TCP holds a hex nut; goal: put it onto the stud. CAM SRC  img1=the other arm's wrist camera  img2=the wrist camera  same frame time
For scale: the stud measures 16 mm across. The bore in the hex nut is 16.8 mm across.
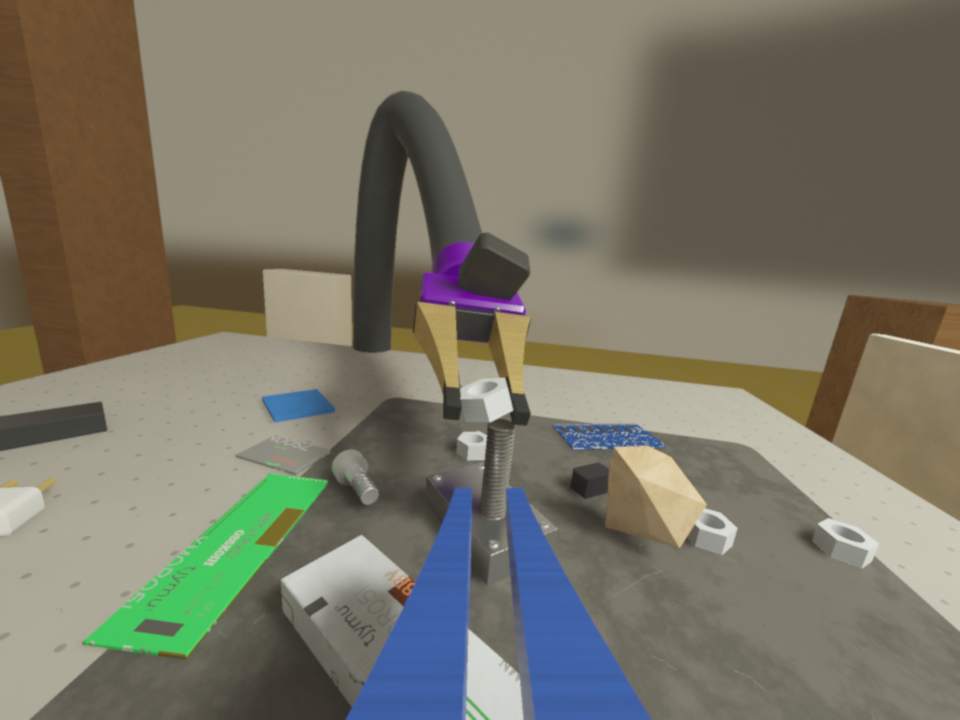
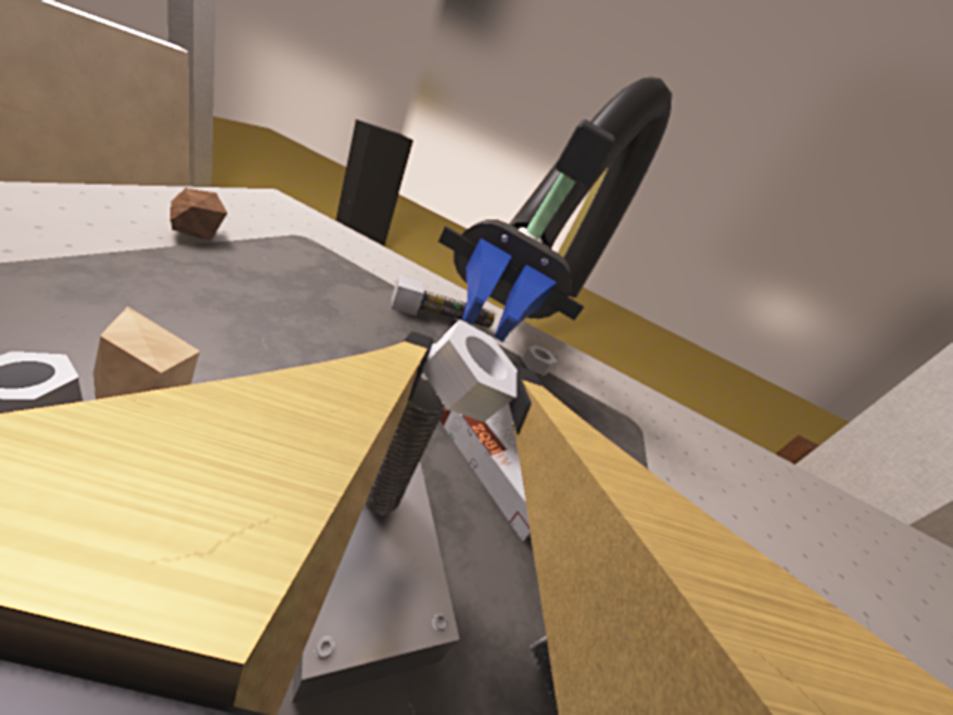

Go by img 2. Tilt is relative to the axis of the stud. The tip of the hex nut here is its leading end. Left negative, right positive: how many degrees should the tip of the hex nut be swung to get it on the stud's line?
18.6°
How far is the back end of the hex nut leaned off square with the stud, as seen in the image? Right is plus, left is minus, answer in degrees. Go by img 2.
18.6°
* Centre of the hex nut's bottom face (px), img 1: (488, 410)
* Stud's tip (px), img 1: (501, 424)
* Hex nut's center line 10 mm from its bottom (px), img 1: (484, 394)
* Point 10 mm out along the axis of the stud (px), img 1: (503, 407)
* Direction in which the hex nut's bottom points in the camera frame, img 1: [0.24, 0.93, 0.29]
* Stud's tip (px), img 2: (425, 393)
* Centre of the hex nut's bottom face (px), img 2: (457, 383)
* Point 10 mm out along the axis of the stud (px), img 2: (436, 369)
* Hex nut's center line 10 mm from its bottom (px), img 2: (478, 364)
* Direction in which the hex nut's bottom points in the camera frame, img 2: [-0.65, 0.63, 0.43]
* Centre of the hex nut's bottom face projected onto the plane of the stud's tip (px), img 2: (449, 401)
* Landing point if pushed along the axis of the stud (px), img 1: (487, 424)
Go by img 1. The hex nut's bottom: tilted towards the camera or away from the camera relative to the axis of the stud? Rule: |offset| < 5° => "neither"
neither
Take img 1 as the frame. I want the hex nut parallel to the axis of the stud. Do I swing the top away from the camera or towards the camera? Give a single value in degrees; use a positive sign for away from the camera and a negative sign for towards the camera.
3.5
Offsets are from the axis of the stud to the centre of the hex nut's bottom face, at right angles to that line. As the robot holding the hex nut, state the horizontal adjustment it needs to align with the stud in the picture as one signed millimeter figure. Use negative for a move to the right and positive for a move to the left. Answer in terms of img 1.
-7.8 mm
